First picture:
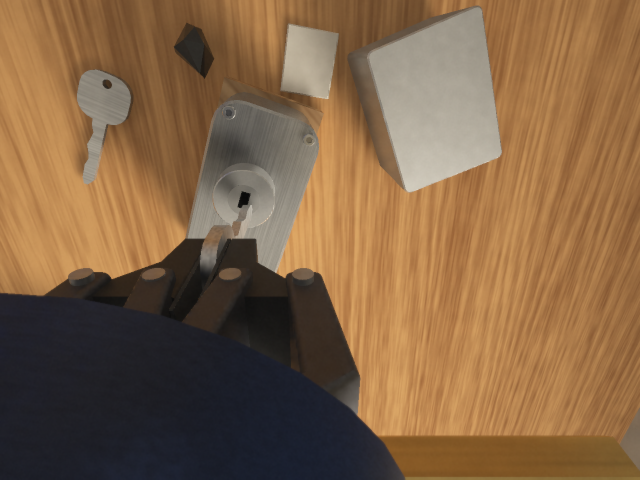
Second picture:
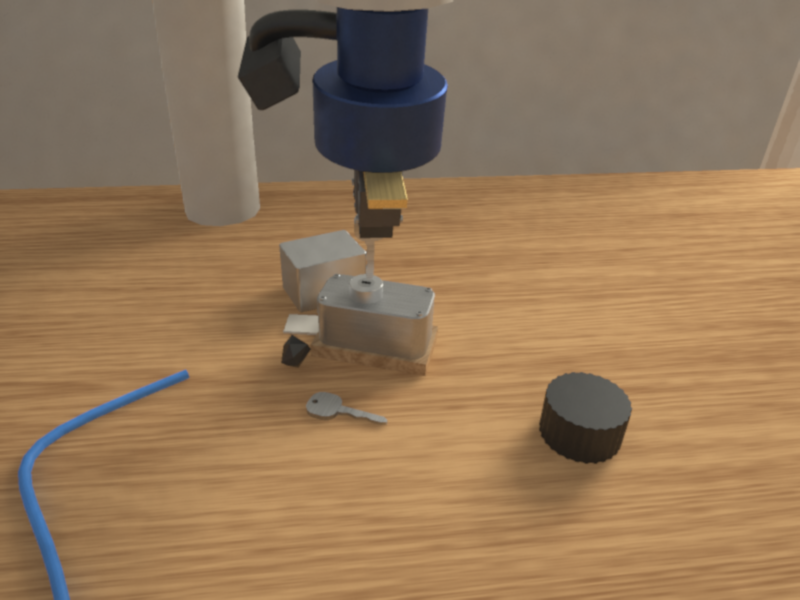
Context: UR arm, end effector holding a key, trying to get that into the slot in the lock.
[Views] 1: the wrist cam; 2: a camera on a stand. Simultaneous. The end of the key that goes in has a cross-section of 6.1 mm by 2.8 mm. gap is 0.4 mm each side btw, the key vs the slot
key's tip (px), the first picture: [248, 207]
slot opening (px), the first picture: [244, 200]
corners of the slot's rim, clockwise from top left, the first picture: [241, 191], [250, 193], [246, 209], [237, 207]
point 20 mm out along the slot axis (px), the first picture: [239, 221]
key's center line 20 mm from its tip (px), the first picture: [238, 230]
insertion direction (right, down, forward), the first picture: [-0.11, -0.44, 0.89]
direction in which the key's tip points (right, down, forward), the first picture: [0.00, -0.46, 0.89]
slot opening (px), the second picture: [366, 282]
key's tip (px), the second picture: [368, 278]
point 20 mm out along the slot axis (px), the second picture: [366, 257]
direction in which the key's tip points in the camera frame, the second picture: [-0.05, 0.77, 0.64]
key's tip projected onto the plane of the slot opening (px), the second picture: [368, 281]
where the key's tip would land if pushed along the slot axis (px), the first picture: [248, 205]
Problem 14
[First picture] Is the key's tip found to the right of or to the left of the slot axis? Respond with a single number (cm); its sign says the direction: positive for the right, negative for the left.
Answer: 0.21
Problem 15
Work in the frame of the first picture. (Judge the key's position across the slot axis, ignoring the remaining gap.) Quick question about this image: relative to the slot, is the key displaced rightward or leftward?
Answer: It's displaced rightward.
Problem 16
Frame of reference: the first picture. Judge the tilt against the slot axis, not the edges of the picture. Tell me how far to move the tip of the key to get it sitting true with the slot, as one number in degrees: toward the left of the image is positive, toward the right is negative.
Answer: 6°
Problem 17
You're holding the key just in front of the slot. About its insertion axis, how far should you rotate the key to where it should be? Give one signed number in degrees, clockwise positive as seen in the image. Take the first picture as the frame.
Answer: +20°
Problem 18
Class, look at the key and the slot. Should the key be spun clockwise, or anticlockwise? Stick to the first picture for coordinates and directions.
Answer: clockwise
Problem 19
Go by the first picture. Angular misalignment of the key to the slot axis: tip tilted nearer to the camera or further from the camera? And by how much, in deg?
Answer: nearer, 2 degrees
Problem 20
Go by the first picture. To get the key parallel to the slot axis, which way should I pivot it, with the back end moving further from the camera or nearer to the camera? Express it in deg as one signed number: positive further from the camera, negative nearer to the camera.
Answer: -2
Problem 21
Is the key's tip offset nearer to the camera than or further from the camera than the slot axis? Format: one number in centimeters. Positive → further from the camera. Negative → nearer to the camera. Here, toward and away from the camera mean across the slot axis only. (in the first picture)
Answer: 0.16
